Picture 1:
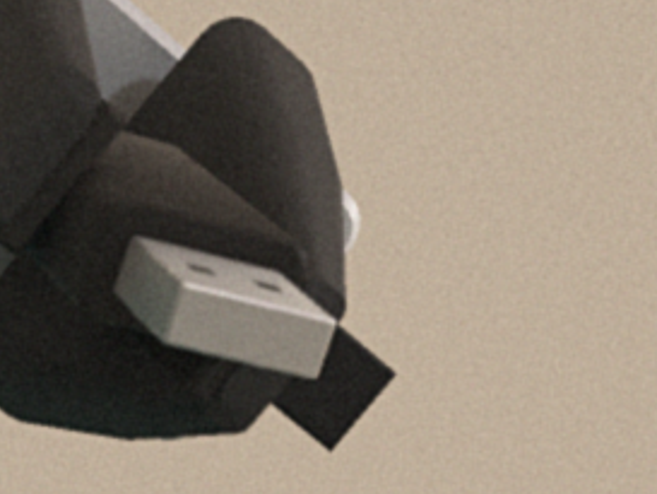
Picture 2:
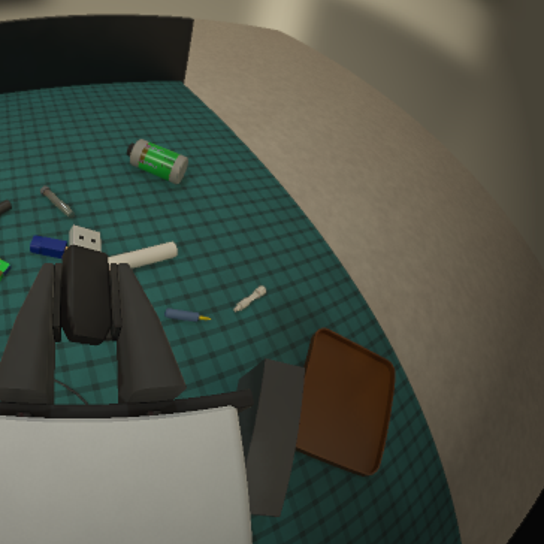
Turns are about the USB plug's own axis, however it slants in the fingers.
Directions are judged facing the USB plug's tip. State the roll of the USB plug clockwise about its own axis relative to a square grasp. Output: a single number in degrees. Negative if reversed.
-23
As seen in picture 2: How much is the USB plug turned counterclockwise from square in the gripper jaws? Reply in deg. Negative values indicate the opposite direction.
-23
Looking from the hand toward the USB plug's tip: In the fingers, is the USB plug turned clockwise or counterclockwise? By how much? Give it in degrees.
Clockwise, 23°
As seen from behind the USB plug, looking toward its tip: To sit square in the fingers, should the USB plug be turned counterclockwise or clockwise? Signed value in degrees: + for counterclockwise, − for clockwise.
23
